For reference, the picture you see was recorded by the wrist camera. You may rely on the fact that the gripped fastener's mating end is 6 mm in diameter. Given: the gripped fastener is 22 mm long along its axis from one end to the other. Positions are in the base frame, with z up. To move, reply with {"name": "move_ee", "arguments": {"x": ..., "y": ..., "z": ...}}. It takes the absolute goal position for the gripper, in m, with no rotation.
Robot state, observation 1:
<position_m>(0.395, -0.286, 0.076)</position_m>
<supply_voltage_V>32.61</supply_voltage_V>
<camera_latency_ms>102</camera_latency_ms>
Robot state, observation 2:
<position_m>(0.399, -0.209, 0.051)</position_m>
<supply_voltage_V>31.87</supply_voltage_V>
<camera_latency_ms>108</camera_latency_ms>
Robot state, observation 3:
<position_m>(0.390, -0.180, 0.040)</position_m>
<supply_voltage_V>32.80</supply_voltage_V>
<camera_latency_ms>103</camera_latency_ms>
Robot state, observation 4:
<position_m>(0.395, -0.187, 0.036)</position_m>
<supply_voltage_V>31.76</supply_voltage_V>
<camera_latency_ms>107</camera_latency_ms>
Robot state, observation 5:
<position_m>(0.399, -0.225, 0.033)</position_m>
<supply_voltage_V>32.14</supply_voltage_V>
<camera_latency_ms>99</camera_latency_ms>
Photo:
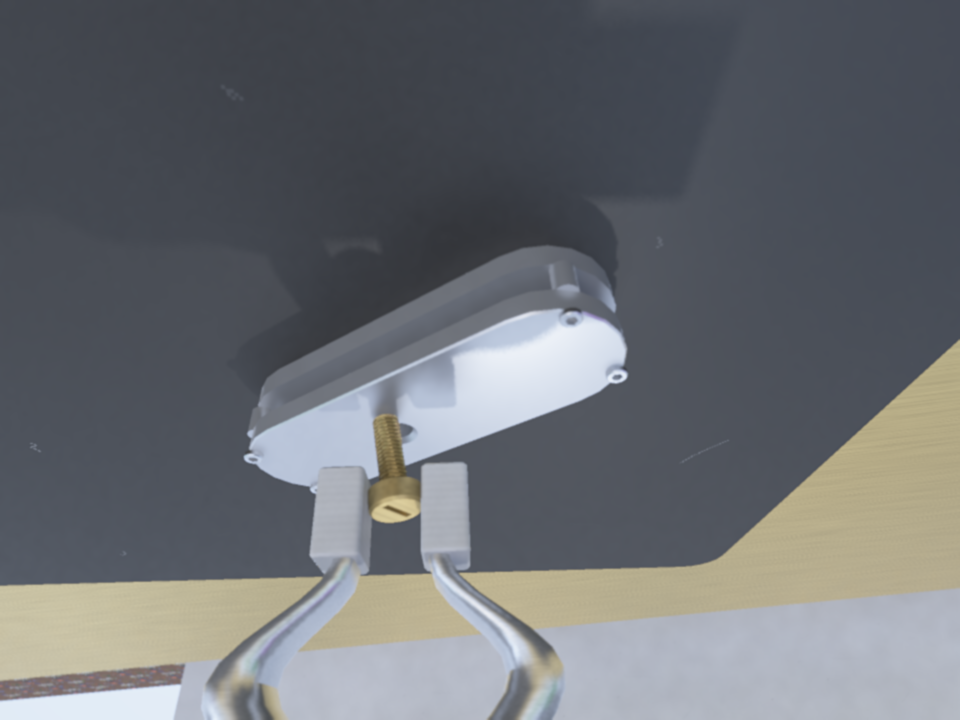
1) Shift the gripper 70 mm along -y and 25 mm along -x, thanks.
{"name": "move_ee", "arguments": {"x": 0.374, "y": -0.295, "z": 0.033}}
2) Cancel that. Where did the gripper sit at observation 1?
(0.395, -0.286, 0.076)
